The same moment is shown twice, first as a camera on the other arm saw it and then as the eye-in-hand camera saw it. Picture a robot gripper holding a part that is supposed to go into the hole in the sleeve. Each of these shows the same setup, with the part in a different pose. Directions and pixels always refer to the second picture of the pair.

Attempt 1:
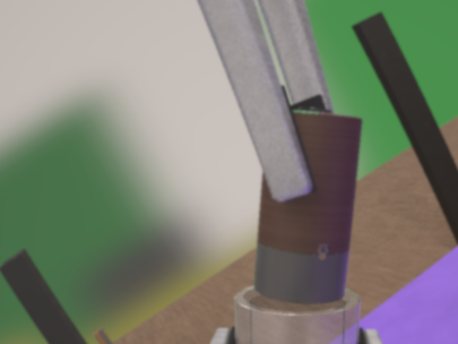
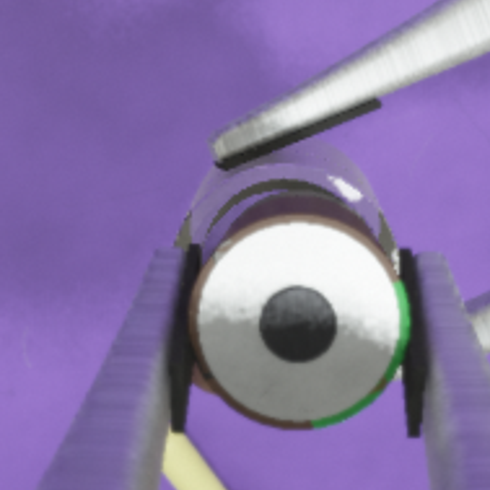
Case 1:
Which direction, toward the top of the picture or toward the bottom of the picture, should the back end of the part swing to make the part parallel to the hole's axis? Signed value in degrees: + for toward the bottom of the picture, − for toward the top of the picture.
5
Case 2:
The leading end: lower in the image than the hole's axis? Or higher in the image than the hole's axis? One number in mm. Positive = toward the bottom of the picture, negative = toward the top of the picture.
-1.3
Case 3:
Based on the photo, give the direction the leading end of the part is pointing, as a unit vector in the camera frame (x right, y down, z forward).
[0.02, 0.04, 1.00]

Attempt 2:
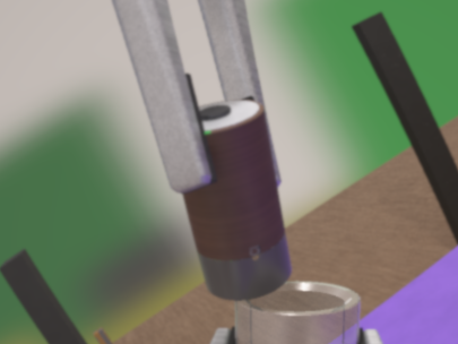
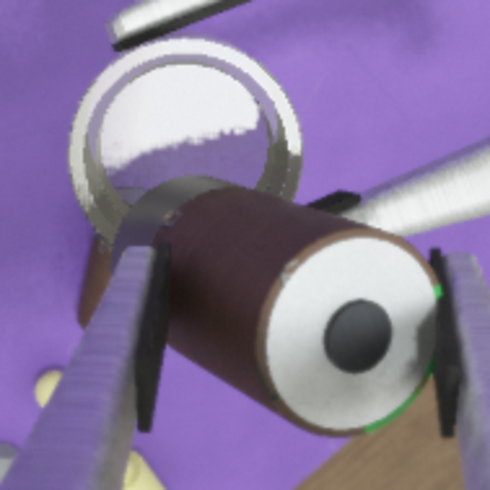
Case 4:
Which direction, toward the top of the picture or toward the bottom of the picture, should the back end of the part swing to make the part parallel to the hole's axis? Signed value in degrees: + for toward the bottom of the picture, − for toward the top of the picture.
-1
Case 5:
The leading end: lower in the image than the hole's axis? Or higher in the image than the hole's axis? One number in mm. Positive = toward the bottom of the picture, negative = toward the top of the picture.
15.3
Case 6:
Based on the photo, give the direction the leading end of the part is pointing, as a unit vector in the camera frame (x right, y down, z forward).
[-0.45, -0.05, 0.89]

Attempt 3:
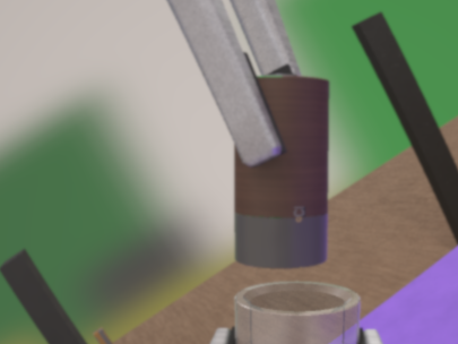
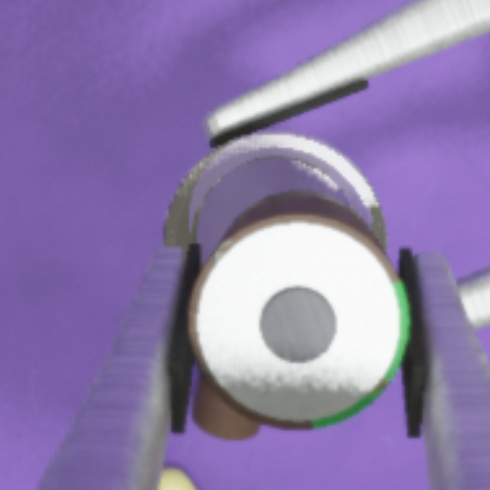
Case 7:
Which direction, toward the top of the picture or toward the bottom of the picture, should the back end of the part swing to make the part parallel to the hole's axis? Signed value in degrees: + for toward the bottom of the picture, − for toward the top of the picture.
0
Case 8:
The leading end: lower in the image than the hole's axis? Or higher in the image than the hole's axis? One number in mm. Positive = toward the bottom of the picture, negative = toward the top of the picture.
3.6
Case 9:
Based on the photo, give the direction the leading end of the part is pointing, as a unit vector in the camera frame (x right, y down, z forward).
[0.02, 0.04, 1.00]

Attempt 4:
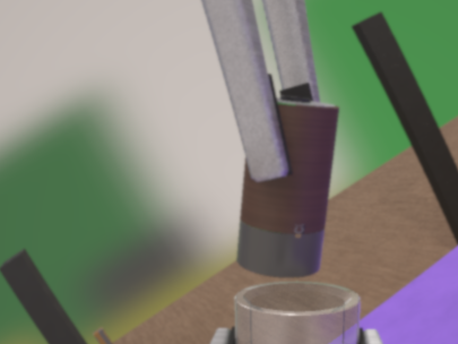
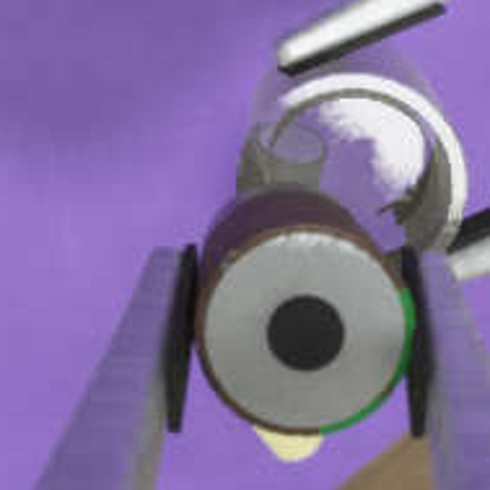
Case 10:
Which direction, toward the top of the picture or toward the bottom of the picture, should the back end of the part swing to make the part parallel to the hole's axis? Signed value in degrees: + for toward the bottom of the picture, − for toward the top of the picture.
8
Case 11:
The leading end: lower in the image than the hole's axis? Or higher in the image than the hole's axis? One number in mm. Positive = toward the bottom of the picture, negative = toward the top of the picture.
10.7
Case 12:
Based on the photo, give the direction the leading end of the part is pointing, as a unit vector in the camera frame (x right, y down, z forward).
[-0.05, -0.01, 1.00]

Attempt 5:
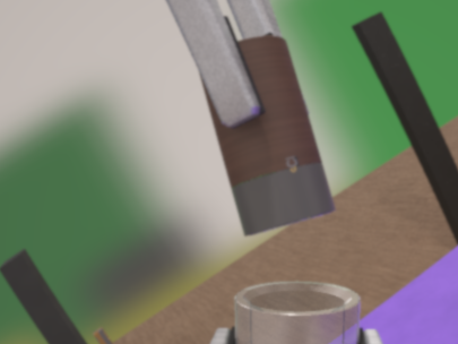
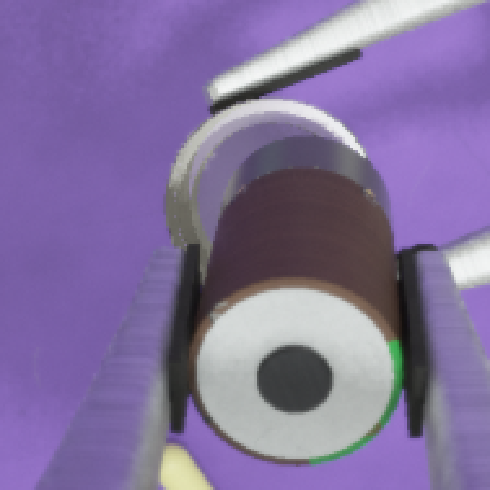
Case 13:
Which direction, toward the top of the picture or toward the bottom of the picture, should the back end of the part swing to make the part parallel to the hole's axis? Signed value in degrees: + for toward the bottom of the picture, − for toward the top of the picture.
-18
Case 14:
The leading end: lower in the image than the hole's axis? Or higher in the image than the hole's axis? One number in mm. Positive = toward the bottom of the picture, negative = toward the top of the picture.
0.0
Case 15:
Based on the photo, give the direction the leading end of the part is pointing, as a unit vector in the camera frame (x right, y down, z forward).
[0.05, -0.28, 0.96]
